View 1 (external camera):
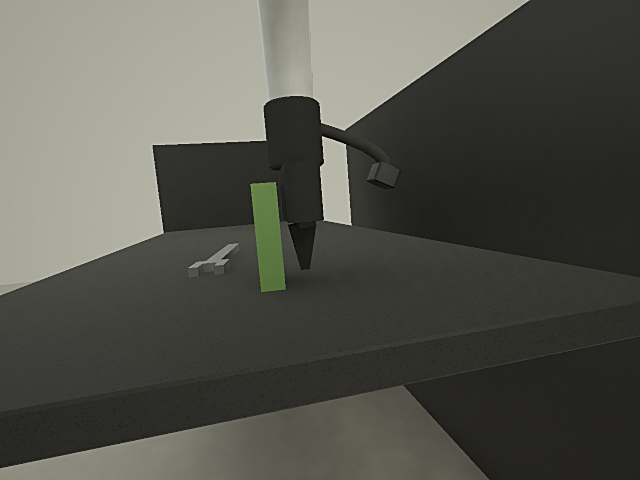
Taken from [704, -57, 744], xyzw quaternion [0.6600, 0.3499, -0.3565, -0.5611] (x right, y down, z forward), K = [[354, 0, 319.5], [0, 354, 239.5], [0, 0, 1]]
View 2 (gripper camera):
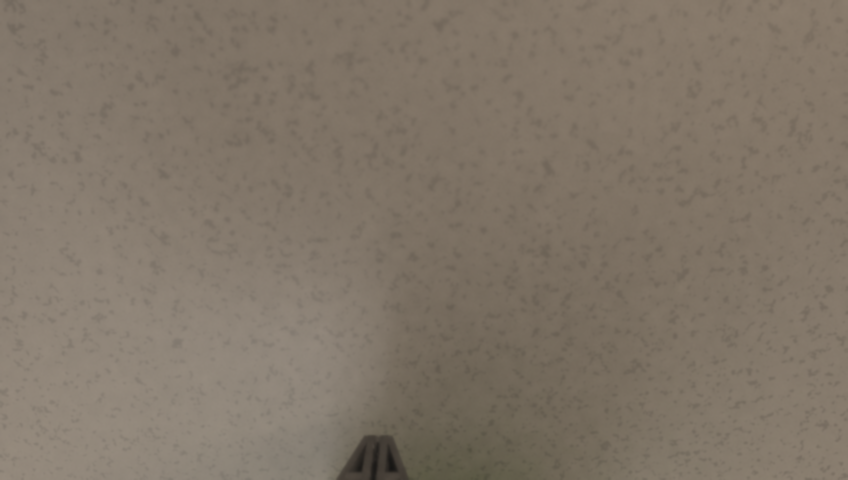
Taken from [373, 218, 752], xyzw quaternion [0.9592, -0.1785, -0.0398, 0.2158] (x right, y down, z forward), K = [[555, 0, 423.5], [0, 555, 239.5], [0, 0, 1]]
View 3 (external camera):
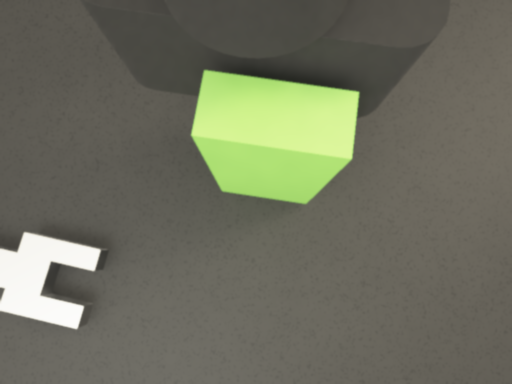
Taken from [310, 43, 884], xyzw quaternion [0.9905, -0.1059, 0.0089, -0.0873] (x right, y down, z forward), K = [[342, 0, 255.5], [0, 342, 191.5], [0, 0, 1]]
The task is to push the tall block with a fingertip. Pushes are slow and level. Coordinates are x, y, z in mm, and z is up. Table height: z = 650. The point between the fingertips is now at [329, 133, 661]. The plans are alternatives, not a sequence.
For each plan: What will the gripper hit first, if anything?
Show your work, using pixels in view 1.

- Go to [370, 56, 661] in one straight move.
Path of the gripper's tip: [305, 269] to [256, 287]
Height above the table: 11 mm to 11 mm
After 13 mm, the body of the gripper hits the tall block at [277, 197].
Answer: The tall block

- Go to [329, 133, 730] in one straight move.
Path of the gripper's tip: [305, 269] to [300, 212]
Height above the table: 11 mm to 80 mm
Nothing is in the way.
Answer: Nothing
